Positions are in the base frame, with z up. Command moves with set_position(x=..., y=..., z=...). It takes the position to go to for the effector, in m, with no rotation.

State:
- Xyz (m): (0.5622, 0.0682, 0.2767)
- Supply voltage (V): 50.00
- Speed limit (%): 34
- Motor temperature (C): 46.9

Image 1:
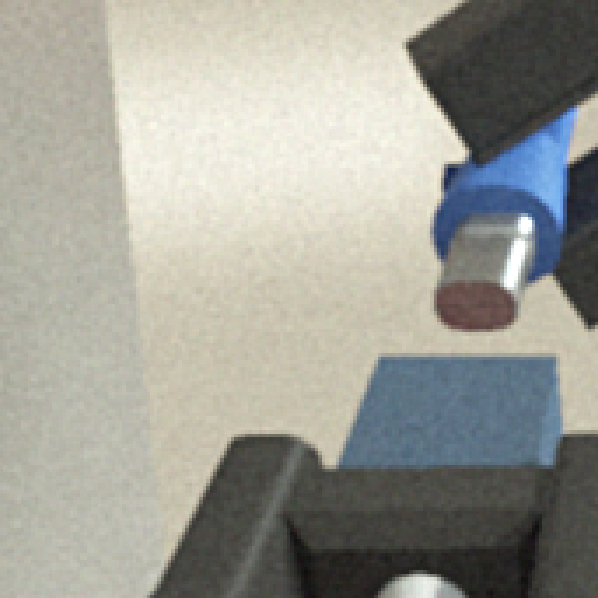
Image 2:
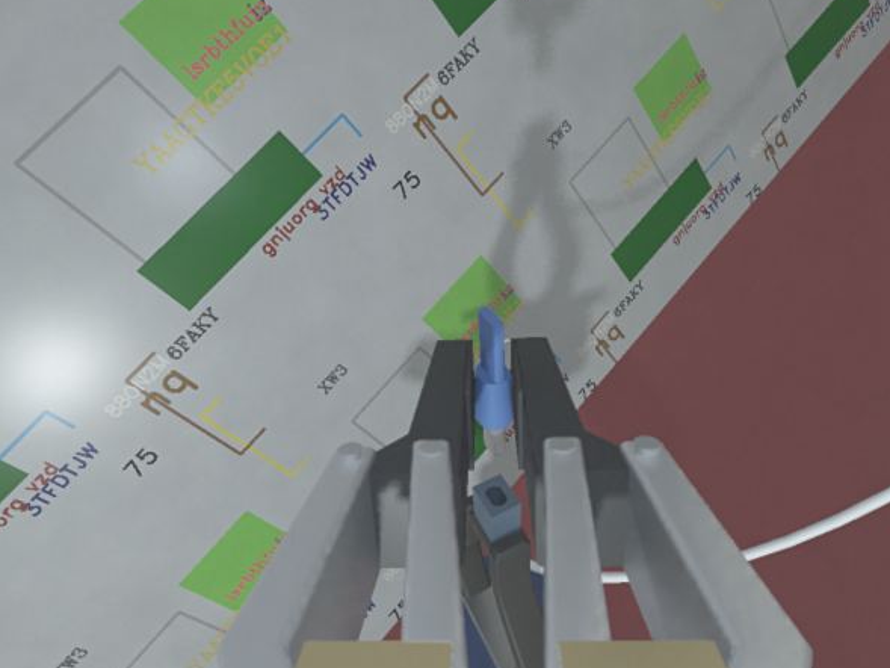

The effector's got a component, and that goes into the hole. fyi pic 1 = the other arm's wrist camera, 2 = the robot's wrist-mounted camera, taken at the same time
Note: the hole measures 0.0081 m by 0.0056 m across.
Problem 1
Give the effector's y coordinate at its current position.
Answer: 0.0682 m
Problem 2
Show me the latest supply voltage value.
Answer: 50.00 V
